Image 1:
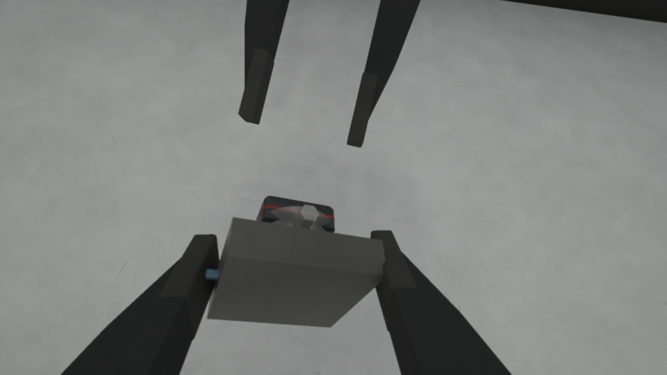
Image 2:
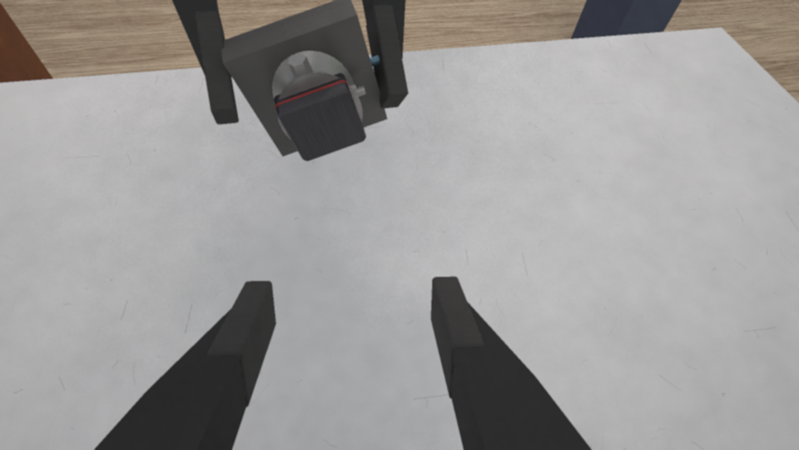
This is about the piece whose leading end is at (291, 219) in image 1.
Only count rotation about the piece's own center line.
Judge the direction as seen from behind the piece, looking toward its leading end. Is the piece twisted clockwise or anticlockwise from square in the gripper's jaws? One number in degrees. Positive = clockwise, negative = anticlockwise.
18
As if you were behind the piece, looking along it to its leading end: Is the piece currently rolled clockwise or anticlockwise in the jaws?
Clockwise
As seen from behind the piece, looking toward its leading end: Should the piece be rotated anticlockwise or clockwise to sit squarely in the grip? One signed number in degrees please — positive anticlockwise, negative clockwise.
18
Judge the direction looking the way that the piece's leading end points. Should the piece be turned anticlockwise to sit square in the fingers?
Yes
